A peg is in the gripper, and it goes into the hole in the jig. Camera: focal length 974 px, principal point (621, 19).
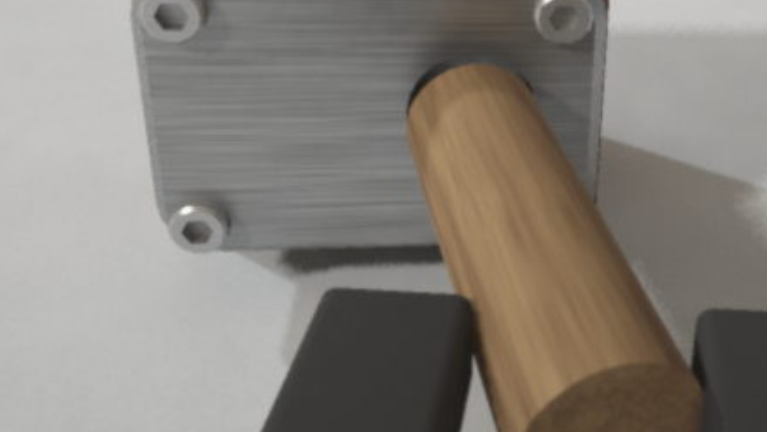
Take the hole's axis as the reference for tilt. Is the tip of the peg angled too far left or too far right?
Too far left

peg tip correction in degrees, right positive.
11.8

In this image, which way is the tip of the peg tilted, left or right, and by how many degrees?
Left, 11.8 degrees

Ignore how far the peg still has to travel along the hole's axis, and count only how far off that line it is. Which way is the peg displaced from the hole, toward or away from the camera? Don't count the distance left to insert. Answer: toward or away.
toward

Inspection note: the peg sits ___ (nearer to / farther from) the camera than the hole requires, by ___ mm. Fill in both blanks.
Nearer to, 1.2 mm

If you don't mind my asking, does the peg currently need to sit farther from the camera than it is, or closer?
farther
